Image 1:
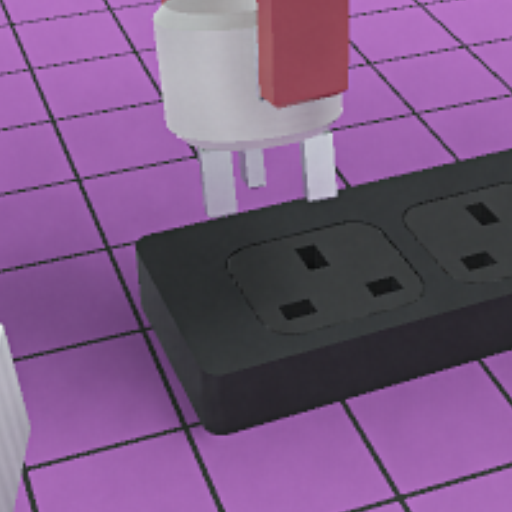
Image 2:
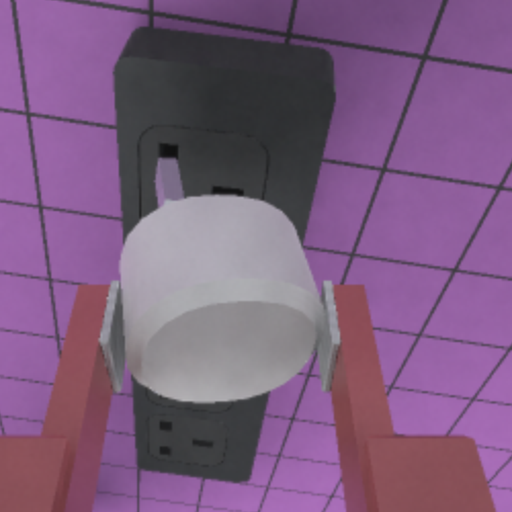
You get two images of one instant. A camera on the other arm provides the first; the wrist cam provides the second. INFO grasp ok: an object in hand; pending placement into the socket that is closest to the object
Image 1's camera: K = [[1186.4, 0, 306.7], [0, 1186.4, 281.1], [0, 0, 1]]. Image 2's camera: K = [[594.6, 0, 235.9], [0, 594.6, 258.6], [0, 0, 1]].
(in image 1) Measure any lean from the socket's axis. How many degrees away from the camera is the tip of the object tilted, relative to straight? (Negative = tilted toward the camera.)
-15°
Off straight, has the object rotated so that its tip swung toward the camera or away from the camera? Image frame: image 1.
Toward the camera
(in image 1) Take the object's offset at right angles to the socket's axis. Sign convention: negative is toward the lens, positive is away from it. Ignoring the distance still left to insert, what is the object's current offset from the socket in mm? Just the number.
-3.9
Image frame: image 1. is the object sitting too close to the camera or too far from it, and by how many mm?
too close to the camera, 3.9 mm
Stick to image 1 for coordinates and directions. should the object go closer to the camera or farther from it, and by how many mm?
farther from the camera, 3.9 mm
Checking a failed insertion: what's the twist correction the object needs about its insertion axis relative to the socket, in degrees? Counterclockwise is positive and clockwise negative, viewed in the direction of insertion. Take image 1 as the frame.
7°
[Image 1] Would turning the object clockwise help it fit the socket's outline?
No.
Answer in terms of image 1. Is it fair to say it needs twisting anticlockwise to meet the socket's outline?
Yes
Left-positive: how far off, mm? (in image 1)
14.6 mm
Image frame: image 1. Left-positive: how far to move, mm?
-14.6 mm
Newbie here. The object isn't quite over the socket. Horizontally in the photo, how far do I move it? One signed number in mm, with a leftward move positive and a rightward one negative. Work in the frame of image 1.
-14.6 mm
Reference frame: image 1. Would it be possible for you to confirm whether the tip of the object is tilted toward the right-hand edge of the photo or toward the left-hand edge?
It is tilted toward the right-hand edge.
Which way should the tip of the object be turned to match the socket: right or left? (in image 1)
Left
